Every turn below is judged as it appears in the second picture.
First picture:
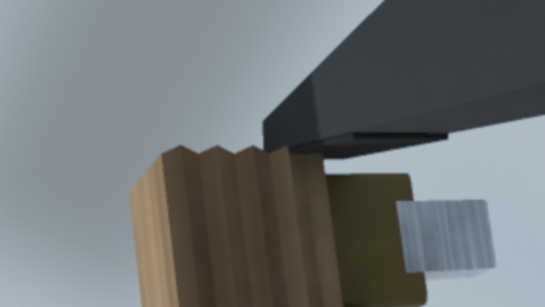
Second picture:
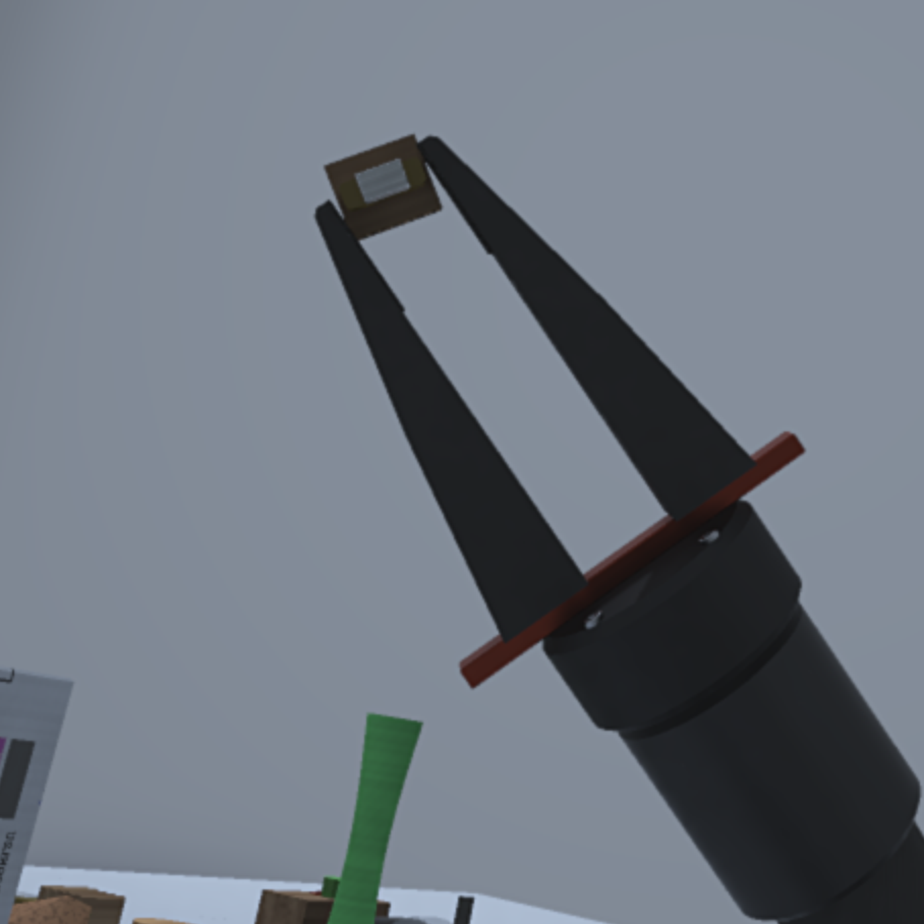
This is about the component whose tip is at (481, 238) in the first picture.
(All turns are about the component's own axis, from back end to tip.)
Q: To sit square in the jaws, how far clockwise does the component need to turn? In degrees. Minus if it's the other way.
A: -13
